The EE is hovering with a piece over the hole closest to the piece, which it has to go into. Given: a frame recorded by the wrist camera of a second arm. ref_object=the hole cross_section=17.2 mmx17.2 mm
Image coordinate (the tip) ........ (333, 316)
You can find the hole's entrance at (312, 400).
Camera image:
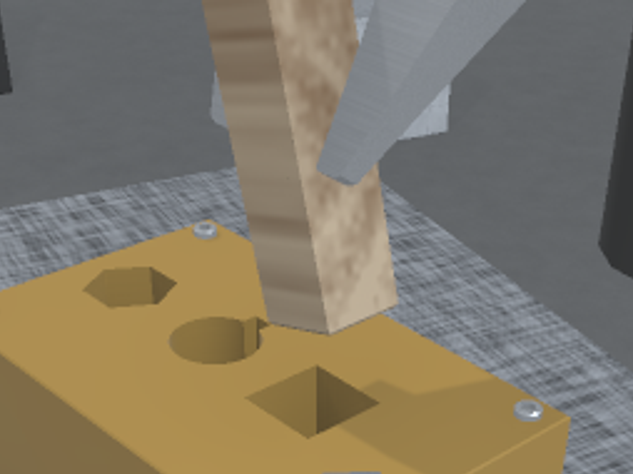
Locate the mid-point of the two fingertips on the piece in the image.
(279, 153)

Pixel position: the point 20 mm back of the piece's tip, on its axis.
(312, 198)

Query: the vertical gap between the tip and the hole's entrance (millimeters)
14.8

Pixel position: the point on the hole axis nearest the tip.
(312, 326)

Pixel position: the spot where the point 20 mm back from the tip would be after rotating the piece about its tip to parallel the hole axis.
(334, 205)

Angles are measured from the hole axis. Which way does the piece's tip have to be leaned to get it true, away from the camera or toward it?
Away

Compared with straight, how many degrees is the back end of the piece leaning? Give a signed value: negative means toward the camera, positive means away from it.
+12°

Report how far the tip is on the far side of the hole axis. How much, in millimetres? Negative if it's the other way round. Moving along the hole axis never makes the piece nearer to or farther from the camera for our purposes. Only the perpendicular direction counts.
3.3

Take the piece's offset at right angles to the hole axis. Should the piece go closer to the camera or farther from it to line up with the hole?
Closer

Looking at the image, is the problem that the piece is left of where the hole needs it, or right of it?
It's right of it.

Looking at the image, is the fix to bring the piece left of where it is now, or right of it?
The fix is to bring it left.

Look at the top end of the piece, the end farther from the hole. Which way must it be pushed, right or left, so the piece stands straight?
Right

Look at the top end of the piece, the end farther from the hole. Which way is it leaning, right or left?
Left

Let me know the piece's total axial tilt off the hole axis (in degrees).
16
